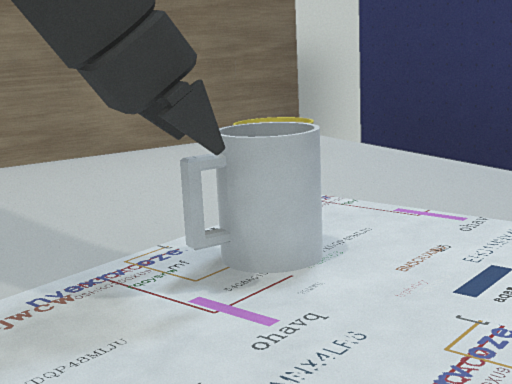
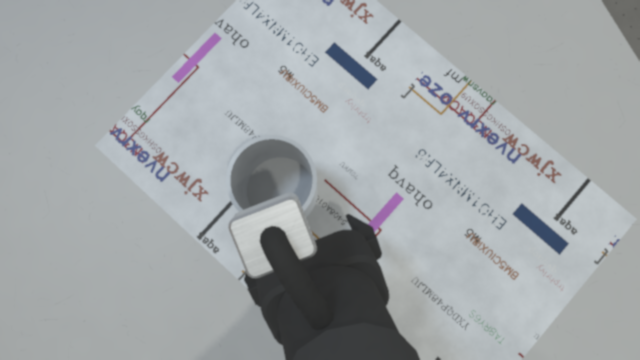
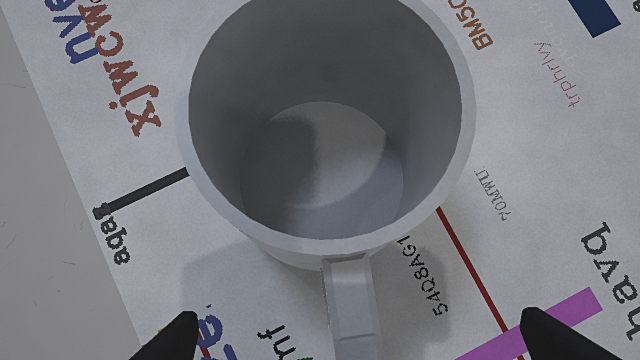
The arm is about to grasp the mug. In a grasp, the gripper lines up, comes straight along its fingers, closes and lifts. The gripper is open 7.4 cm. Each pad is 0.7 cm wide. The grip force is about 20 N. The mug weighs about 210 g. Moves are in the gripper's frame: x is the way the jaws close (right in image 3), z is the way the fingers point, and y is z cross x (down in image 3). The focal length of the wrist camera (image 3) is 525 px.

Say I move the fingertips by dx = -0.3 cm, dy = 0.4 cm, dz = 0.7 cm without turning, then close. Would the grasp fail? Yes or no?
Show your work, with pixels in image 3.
Open fingertips: (194, 317) and (497, 313)
Their height above the table: 8.0 cm
Way in: clear.
The fingers overlap it by 0.2 cm from their tips.
They meet a corner or a slope.
That's too steep for friction to hold.
Answer: Yes

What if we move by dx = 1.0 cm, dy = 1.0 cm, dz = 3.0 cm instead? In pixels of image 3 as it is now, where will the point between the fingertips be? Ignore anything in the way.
(385, 281)

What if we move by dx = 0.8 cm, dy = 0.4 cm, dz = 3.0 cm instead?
(380, 264)

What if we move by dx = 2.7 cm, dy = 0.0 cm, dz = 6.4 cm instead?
(424, 199)
